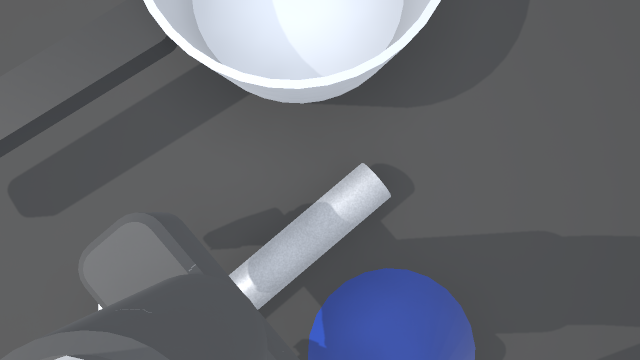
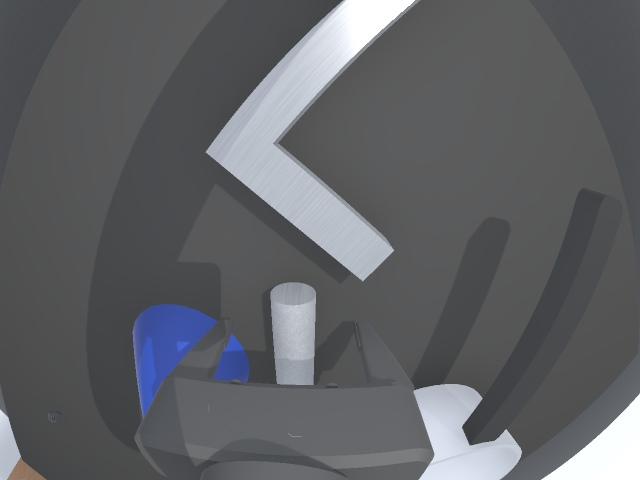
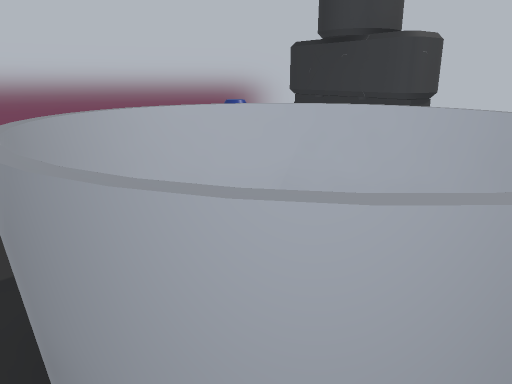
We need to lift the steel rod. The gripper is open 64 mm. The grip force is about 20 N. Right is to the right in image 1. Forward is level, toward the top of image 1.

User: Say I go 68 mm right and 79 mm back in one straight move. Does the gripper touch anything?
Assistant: Yes.
